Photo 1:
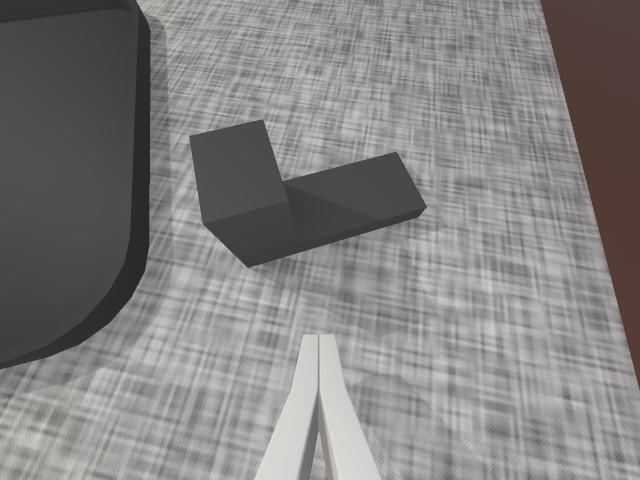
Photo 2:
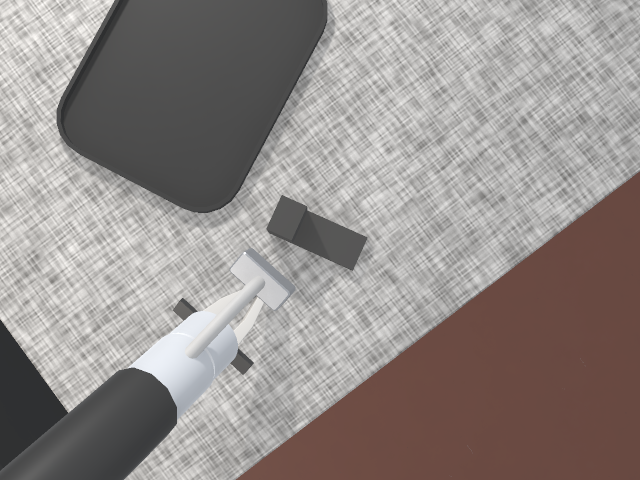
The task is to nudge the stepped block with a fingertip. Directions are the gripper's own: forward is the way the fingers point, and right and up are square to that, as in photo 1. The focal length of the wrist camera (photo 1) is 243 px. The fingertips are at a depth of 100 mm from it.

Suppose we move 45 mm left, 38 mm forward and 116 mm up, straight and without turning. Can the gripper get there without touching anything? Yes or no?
No
